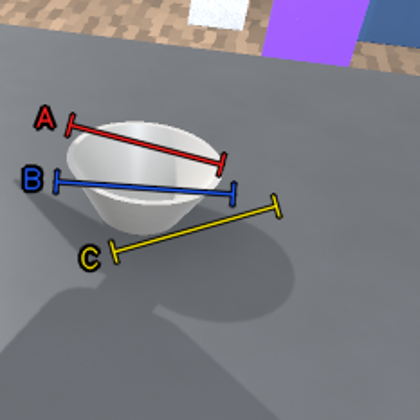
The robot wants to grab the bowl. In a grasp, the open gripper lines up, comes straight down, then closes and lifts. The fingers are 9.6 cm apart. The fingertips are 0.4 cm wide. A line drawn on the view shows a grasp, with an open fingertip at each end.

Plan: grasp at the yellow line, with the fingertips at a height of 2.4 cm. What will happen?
The fingers miss it, and close on air.
